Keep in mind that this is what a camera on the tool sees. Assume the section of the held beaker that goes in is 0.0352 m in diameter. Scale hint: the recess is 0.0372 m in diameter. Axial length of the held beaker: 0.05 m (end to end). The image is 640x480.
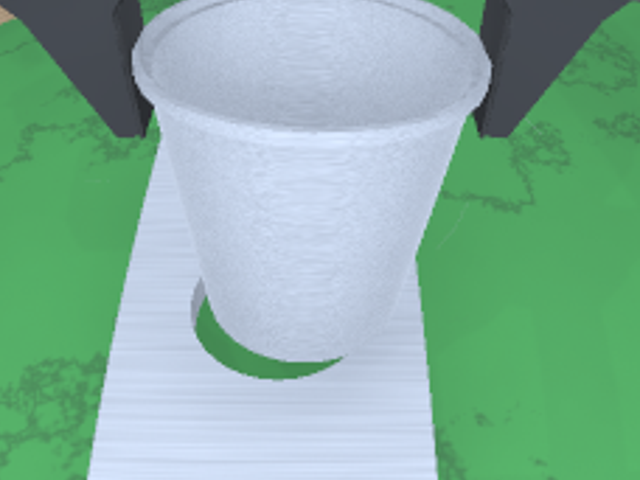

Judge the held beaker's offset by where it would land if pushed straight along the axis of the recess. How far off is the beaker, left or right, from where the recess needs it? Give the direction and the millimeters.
4.5 mm right

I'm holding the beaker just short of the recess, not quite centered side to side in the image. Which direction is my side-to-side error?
Rightward.

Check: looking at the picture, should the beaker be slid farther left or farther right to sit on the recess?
Farther left

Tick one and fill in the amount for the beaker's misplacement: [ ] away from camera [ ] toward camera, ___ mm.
Toward camera, 5.4 mm

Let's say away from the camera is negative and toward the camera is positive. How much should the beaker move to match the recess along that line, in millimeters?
-5.4 mm

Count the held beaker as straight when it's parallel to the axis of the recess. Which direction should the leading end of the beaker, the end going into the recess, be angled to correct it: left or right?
right

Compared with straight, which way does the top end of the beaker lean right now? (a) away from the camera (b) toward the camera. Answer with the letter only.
a
